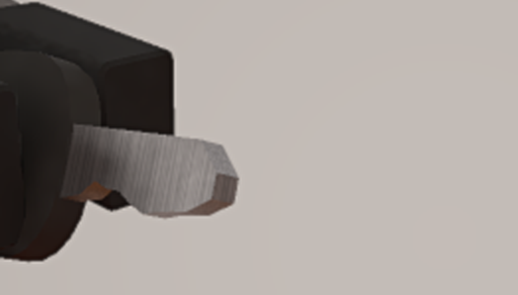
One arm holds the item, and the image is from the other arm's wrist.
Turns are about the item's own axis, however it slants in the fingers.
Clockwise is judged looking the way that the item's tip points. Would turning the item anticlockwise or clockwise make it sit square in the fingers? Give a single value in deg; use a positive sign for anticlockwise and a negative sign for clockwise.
-25.0
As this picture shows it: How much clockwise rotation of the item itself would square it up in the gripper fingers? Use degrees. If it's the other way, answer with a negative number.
-25.0
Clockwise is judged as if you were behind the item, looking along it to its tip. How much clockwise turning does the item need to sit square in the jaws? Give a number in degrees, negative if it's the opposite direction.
25.0
